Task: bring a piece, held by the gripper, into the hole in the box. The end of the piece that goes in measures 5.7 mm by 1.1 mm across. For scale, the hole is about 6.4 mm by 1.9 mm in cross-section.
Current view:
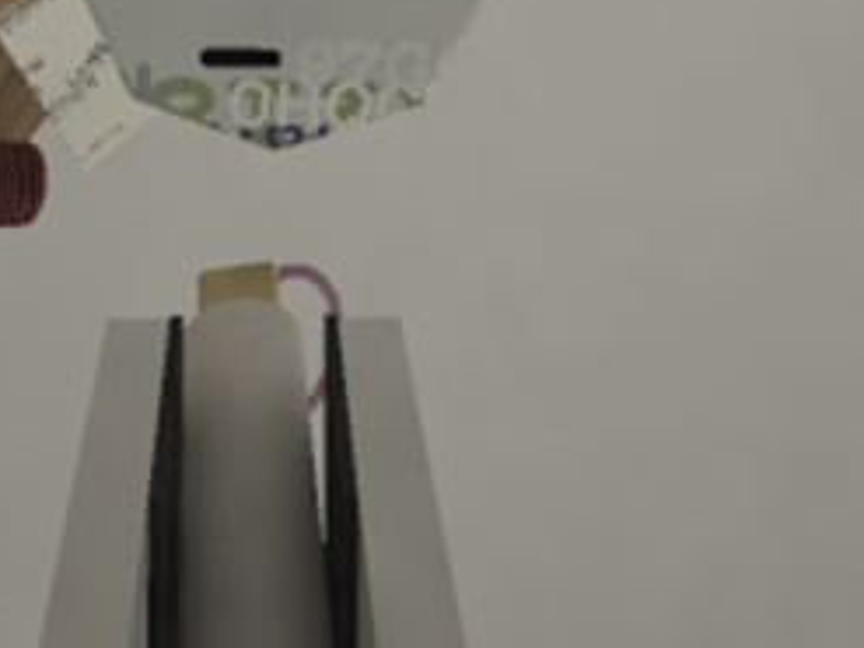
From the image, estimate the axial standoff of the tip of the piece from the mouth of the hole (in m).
0.0121
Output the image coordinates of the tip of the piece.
(237, 271)
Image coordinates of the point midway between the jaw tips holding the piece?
(253, 463)
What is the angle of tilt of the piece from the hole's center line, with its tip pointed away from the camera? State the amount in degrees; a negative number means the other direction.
1
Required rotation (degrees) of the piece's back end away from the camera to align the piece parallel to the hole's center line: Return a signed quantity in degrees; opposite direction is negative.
1
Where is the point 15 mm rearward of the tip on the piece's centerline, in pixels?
(246, 463)
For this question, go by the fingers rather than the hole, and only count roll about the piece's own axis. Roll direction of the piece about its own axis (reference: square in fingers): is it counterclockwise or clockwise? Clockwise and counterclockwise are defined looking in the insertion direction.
counterclockwise
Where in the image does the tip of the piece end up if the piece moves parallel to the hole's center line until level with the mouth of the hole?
(237, 151)
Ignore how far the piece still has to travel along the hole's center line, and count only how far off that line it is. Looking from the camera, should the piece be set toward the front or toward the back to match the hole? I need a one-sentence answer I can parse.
It should be set toward the front.
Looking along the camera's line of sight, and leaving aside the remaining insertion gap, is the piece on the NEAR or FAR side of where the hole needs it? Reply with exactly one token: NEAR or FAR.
FAR
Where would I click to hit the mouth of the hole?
(240, 58)
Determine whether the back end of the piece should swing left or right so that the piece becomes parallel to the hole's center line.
left
